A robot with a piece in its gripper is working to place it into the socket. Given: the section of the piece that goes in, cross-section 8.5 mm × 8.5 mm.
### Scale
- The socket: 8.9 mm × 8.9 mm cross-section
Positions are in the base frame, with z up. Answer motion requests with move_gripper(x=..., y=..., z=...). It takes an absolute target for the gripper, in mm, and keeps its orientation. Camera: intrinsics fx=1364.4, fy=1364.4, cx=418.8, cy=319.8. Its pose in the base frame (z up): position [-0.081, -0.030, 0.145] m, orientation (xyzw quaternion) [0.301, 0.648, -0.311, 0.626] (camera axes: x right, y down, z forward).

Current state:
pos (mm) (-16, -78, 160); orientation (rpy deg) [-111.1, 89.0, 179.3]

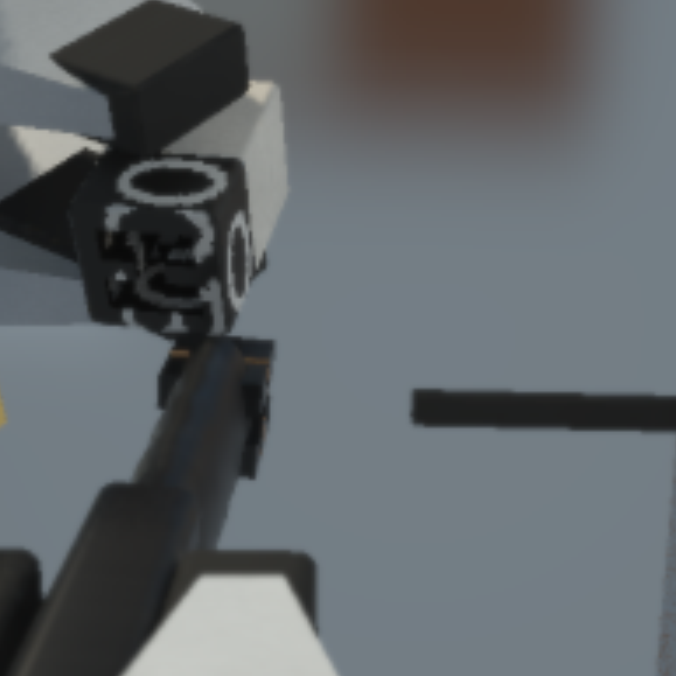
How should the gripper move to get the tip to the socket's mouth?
move_gripper(x=-24, y=-83, z=167)
